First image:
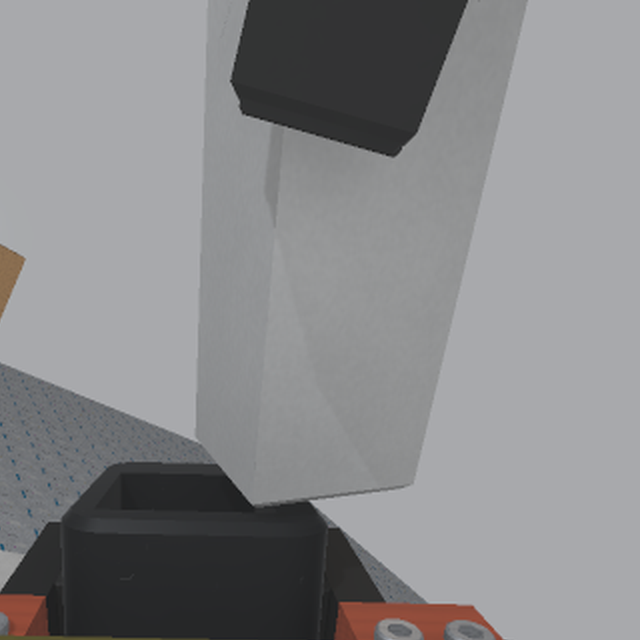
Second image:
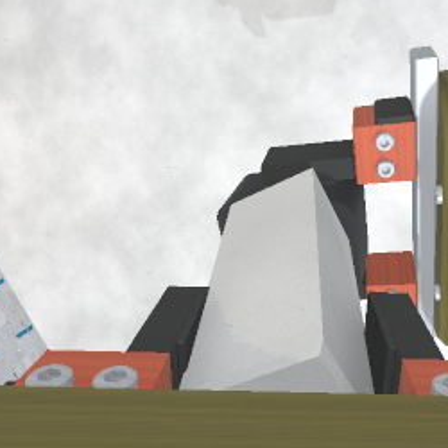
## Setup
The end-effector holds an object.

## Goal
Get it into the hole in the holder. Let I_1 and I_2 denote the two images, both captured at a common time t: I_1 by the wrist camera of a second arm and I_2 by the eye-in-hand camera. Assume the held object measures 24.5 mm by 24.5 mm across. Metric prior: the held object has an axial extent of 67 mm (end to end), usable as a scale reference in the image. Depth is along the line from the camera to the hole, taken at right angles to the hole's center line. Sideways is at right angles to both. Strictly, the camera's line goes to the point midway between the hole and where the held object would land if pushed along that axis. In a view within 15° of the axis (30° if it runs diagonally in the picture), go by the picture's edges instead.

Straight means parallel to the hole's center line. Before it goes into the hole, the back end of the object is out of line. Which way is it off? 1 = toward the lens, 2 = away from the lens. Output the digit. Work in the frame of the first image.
1
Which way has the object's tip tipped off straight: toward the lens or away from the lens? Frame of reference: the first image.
Away from the lens, by 13°.
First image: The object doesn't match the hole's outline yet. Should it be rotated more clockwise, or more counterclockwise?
It should be rotated more clockwise.
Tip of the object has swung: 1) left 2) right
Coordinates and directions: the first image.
1
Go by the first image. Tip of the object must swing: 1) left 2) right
2
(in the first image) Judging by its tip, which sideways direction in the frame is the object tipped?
Left
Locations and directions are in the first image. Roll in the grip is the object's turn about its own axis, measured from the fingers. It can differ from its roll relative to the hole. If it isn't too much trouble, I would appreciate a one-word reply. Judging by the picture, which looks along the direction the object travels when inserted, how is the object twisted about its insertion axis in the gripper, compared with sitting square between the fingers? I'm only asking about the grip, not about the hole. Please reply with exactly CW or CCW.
CCW
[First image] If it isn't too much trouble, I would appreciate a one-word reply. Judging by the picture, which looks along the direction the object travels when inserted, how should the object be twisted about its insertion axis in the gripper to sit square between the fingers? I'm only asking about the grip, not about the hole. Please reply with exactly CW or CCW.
CW
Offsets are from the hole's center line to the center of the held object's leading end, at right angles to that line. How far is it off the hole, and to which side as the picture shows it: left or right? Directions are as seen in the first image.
16.4 mm to the right
